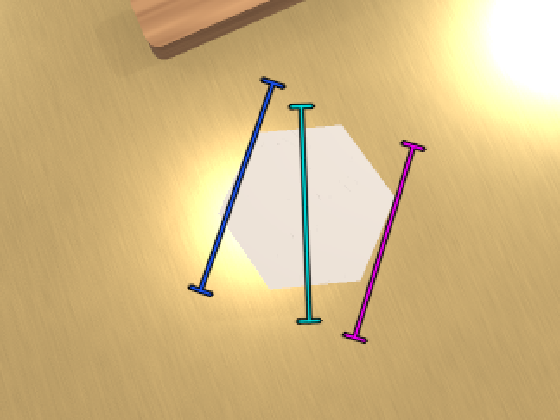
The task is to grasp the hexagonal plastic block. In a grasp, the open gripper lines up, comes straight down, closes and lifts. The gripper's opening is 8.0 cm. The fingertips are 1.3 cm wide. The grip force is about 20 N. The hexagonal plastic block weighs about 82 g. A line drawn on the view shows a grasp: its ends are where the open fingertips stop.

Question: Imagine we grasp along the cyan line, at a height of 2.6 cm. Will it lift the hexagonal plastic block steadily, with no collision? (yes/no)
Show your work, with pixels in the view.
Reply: Open fingertips: [301, 106] and [309, 321]
Way in: clear.
The fingers overlap it by 0.7 cm from their tips.
Width at the pads: 5.7 cm
Once gripped, the pads press on it head-on.
Weight: about 82 g
Center of mass: [302, 206], 0.0 cm horizontally from the middle of where it's gripped
The pads can hold that.
Answer: yes
